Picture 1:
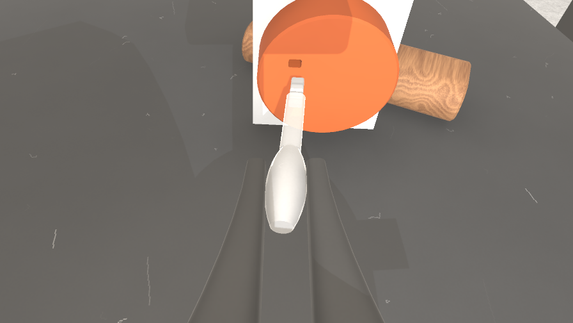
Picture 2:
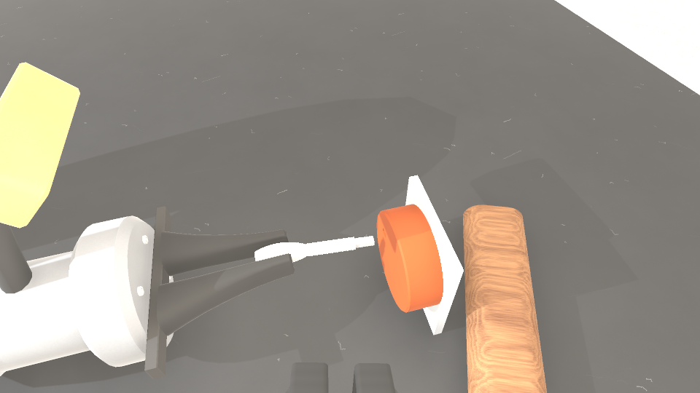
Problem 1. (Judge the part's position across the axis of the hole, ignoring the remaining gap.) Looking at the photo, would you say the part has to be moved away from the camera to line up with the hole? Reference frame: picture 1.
No

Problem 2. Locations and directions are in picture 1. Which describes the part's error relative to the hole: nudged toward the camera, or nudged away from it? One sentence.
It's nudged away from the camera.

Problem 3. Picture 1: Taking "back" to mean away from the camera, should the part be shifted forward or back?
forward

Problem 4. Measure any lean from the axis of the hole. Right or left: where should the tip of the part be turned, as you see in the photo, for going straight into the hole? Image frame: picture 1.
left

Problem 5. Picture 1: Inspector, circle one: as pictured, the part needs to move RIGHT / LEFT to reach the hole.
Left

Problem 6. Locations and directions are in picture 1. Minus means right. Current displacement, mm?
-0.9 mm

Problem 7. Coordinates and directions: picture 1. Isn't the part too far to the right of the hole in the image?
Yes
